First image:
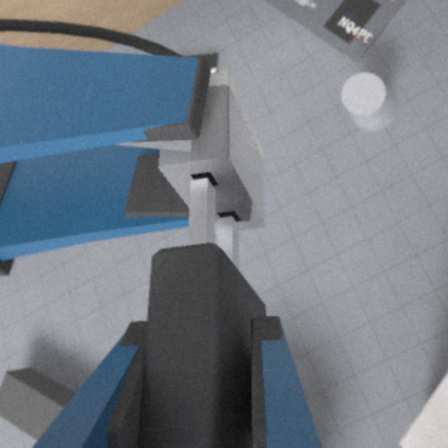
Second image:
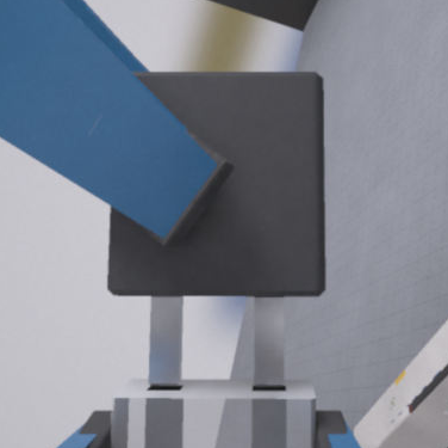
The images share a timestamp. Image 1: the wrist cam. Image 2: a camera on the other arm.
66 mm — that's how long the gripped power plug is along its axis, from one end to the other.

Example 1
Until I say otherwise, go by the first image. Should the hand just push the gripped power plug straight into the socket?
Yes. It's lined up and straight, so slide it straight in.
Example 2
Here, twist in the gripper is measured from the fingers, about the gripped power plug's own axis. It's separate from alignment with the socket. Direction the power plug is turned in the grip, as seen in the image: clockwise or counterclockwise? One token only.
counterclockwise
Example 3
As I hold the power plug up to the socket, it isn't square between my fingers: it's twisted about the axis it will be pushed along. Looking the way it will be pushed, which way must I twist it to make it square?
Clockwise
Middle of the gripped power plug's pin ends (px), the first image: (216, 203)
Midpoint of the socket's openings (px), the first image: (217, 199)
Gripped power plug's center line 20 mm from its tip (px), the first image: (215, 284)
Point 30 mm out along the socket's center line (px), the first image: (216, 327)
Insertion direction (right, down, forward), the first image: [-0.04, -0.80, 0.59]
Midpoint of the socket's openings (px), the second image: (217, 388)
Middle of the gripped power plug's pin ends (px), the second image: (217, 384)
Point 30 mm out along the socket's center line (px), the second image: (218, 244)
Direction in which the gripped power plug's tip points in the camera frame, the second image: [0.00, 0.99, -0.13]
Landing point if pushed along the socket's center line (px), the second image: (217, 388)
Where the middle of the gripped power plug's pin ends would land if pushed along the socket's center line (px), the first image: (216, 199)
